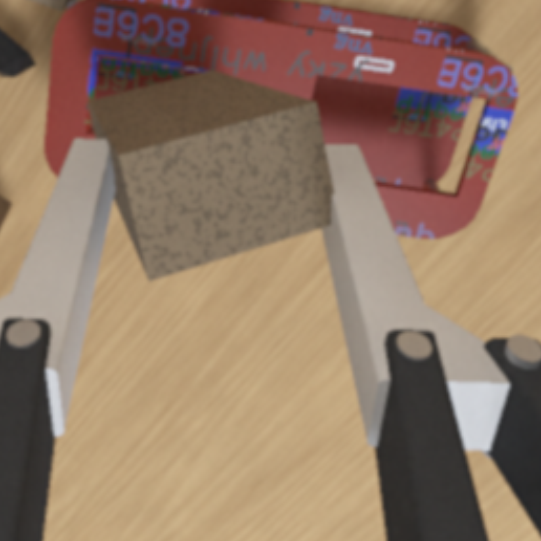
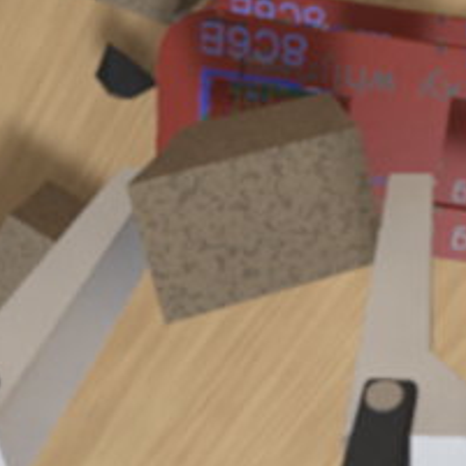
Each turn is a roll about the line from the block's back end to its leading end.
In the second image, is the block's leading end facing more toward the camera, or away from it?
away
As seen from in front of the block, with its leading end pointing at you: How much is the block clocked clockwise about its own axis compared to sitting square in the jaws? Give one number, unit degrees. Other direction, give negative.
14
